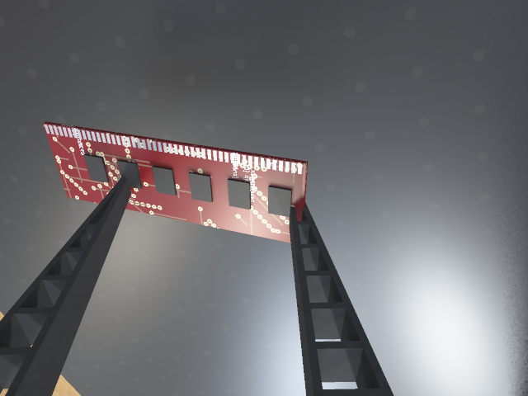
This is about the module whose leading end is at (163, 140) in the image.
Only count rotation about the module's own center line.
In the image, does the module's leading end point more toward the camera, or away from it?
Toward

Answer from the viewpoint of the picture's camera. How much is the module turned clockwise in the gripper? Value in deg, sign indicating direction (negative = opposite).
19

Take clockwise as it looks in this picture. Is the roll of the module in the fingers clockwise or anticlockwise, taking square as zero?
Clockwise
